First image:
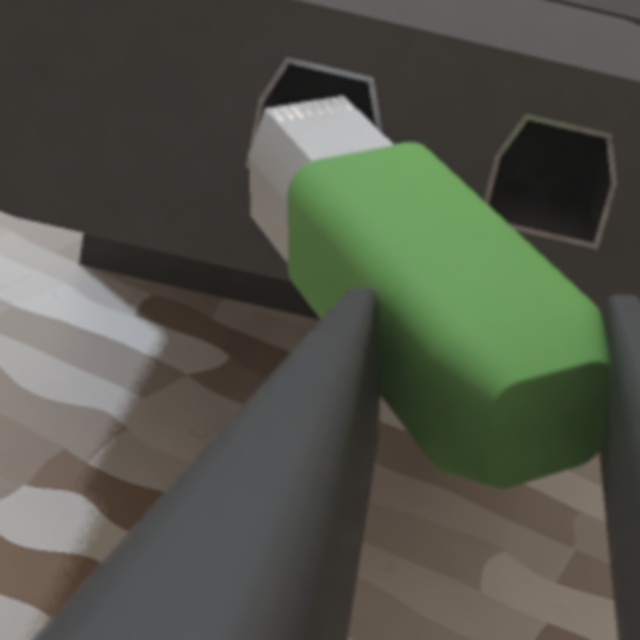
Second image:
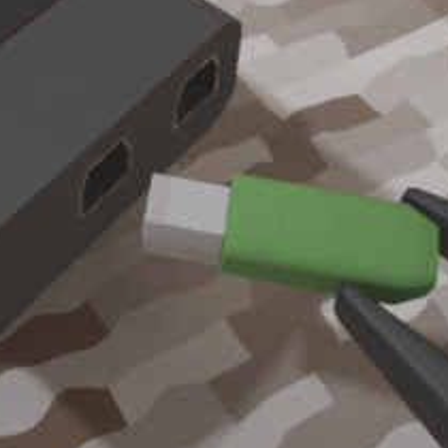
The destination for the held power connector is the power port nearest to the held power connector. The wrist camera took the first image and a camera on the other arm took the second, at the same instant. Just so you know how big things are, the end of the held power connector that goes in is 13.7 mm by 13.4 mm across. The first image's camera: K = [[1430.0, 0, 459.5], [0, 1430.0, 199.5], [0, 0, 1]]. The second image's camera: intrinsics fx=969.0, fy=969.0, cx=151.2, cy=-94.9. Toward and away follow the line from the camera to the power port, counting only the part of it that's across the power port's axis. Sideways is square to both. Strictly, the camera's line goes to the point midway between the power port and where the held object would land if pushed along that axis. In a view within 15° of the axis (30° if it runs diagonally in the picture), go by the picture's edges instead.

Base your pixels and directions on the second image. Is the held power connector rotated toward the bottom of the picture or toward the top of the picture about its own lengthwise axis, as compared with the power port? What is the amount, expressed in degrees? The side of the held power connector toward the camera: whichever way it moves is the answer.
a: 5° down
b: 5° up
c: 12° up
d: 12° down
d
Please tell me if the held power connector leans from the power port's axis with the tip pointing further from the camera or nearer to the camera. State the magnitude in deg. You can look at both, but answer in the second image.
16° nearer
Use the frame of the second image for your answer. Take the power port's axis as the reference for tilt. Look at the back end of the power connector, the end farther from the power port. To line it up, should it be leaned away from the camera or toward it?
Toward it
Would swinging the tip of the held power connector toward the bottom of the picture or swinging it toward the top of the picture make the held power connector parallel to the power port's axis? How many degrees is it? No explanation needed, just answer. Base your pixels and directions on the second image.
27° up
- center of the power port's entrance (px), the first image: [318, 125]
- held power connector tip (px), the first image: [304, 154]
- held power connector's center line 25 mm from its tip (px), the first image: [394, 253]
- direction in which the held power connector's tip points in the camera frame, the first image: [-0.46, -0.44, 0.77]
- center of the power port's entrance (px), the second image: [105, 174]
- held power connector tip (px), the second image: [148, 208]
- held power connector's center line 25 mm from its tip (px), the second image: [270, 230]
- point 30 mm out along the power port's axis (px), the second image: [218, 264]
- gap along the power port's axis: 12 mm
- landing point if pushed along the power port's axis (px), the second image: [105, 174]
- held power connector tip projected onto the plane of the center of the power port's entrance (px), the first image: [318, 123]
